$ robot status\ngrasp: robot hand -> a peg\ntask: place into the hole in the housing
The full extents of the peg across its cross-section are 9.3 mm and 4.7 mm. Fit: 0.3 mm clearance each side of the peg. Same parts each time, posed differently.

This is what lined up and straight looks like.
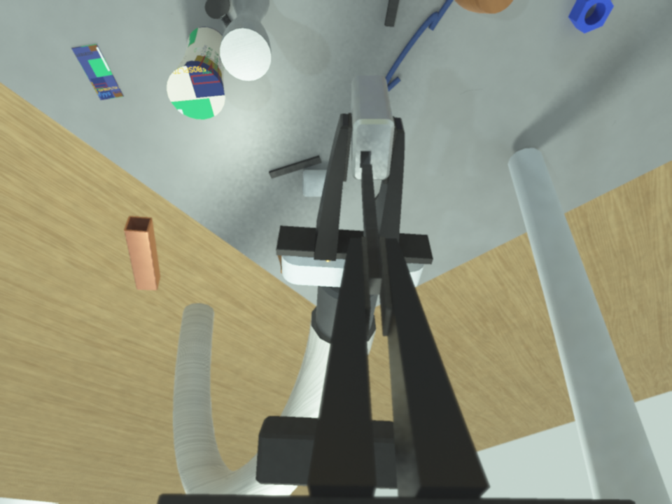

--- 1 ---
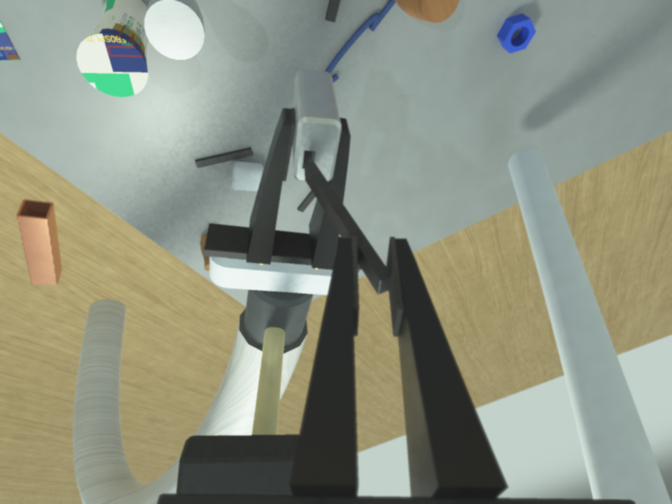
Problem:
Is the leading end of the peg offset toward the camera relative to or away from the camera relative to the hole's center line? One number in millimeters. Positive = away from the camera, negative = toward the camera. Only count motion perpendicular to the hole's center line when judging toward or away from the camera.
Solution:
2.0

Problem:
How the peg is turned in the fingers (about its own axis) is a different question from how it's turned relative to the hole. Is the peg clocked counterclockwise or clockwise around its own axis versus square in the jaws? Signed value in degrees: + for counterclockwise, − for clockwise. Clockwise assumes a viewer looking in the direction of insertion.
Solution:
-1

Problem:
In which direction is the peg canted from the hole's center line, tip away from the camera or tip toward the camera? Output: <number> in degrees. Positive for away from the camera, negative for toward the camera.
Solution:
-5

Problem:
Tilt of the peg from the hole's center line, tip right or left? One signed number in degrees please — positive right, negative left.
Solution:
-20

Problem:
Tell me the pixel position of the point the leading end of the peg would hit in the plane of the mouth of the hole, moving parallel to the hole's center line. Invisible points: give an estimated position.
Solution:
[308, 163]

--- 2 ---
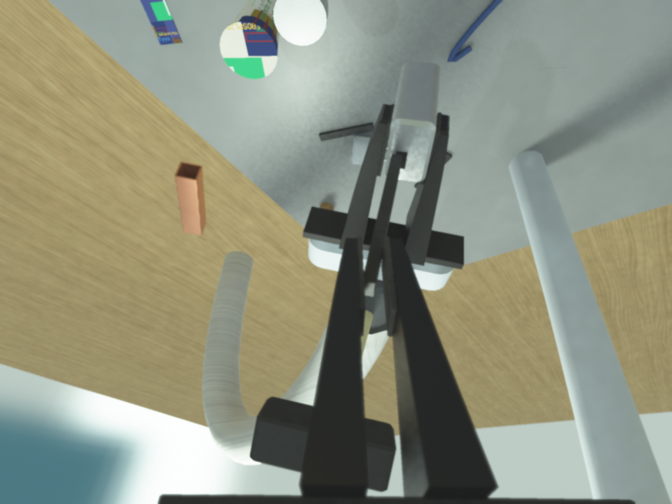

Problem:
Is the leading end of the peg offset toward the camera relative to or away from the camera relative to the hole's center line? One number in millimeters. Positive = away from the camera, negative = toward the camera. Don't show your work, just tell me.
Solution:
0.7

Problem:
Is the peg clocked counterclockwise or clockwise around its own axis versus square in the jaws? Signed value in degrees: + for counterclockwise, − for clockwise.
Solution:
1

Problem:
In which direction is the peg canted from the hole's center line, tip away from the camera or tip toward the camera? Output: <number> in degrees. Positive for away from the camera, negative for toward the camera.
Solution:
-1

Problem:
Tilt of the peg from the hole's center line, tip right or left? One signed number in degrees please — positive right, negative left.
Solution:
2

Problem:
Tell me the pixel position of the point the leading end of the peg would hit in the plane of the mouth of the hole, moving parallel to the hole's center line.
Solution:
[396, 160]
